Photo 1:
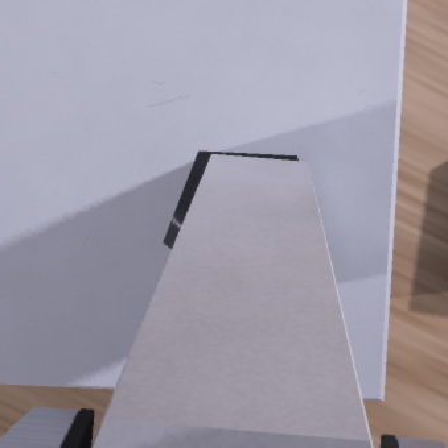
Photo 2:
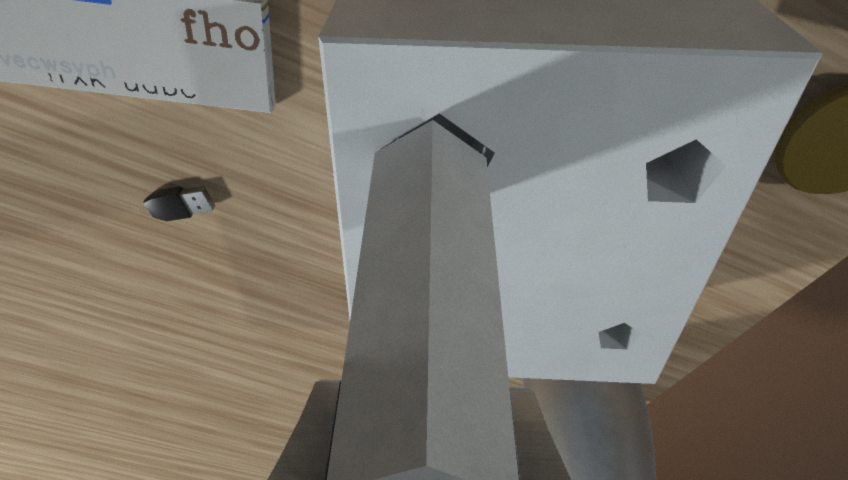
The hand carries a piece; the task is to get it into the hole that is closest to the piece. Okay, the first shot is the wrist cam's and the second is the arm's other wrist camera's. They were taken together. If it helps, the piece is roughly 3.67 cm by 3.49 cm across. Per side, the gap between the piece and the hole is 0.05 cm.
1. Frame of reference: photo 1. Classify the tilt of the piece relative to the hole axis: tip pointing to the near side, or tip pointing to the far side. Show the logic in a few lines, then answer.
If it were straight, the piece would be seen about 20° from end-on
It's seen about 17° from end-on
Its tail end leans 20 - 17 = 3° to the near side, so its tip points to the far side
=> Far side
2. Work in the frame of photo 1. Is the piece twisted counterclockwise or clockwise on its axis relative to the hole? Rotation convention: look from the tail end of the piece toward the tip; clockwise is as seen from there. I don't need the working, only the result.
Clockwise
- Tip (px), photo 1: x=254, y=224
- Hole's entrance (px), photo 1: x=244, y=220
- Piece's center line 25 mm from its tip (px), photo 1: x=251, y=262
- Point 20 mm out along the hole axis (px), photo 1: x=242, y=254
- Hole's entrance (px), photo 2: x=437, y=166
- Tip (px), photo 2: x=429, y=169
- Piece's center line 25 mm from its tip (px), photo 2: x=428, y=219
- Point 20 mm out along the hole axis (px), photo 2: x=435, y=202
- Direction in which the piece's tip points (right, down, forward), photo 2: [0.02, -0.70, 0.72]
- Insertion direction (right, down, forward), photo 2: [0.04, -0.66, 0.75]
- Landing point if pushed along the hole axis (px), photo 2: x=429, y=165
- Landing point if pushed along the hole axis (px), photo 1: x=254, y=221
